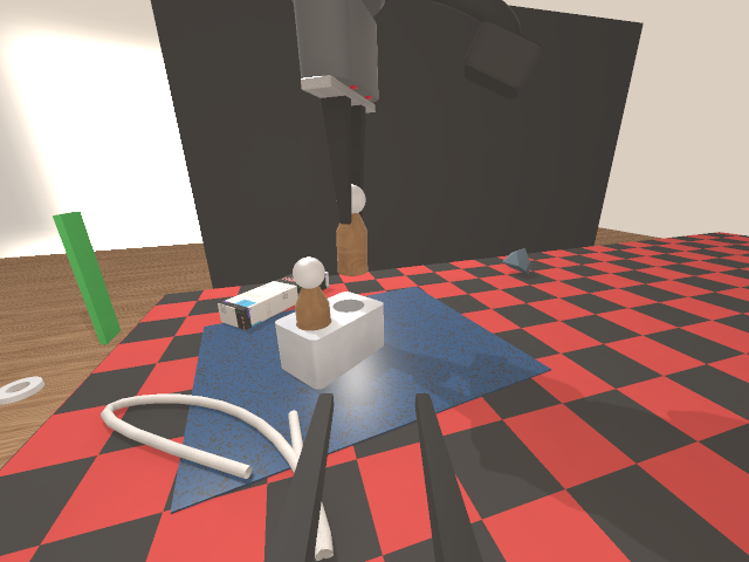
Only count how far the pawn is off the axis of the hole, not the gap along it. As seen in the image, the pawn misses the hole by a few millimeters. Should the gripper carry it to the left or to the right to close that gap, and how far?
To the left, 5 mm

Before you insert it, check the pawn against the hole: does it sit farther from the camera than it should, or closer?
Farther

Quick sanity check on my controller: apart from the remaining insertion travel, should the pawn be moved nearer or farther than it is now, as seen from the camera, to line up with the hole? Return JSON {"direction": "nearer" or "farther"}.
{"direction": "nearer"}

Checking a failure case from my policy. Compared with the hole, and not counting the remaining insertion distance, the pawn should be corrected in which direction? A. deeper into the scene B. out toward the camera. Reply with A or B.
B
